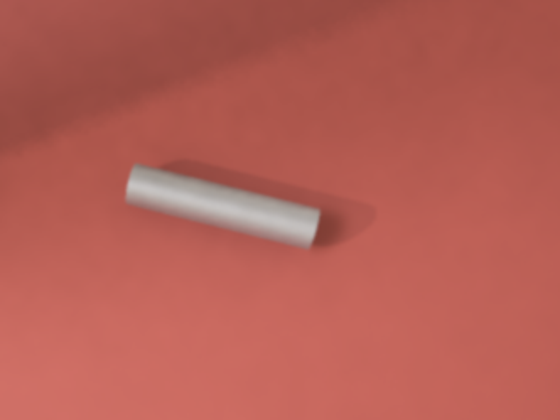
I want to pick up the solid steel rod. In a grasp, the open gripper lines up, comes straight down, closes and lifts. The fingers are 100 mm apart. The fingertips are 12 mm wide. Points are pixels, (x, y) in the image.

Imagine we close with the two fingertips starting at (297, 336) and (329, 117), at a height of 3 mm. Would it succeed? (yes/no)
yes
